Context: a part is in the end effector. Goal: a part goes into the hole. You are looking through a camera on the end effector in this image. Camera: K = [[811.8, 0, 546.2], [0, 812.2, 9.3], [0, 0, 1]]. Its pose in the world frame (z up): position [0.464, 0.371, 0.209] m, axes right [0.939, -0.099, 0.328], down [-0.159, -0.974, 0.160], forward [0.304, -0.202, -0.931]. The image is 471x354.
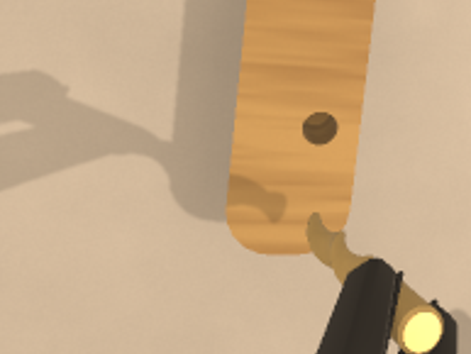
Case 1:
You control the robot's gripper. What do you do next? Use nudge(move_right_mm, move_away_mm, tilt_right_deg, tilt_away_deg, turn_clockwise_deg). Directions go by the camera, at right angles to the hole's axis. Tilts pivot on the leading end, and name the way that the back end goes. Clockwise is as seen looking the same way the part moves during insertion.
nudge(5.2, -19.4, -12, 7, 0)

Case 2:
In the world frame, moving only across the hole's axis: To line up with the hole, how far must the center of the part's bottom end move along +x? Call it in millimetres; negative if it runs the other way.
4.9

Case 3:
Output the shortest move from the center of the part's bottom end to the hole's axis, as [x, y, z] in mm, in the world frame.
[4.9, 19.5, 0.0]

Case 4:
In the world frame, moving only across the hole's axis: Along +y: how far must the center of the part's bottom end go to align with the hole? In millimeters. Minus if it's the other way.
19.5

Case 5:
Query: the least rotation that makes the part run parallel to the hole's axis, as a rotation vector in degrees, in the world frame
[7, -12, 0]
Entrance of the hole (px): (320, 128)
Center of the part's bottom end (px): (314, 228)
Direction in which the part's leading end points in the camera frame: [-0.50, -0.01, 0.87]
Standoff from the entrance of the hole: 10.7 mm
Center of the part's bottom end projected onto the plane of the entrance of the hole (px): (311, 210)
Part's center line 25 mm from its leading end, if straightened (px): (322, 281)
